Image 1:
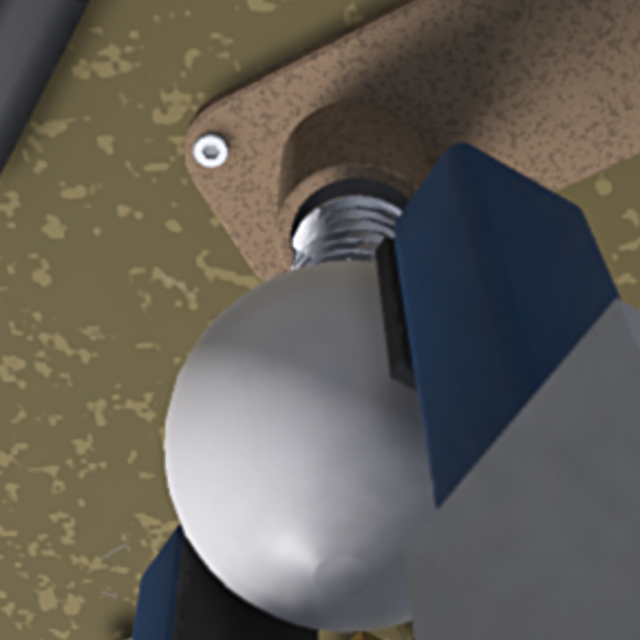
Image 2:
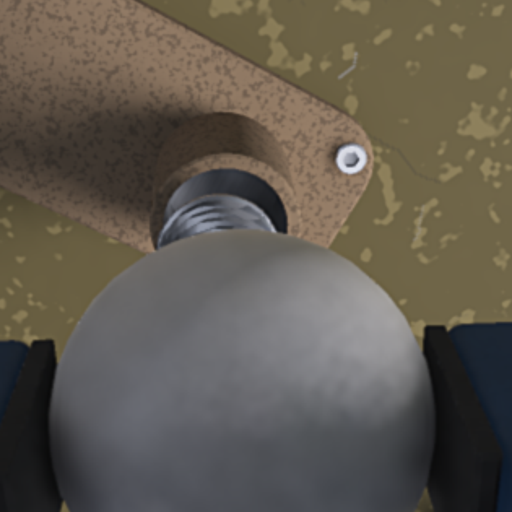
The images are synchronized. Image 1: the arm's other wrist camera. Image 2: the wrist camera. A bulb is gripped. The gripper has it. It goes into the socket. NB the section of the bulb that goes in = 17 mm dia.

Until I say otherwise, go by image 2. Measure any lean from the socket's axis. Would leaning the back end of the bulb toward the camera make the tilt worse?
No
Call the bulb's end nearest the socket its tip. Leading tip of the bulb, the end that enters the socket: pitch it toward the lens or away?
Away
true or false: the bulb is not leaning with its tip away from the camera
true
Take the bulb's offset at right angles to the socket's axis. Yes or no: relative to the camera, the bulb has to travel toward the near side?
Yes
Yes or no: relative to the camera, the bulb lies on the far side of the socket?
Yes
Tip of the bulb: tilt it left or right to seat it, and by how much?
Right by 3°
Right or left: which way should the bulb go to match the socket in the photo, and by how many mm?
Right, 1 mm
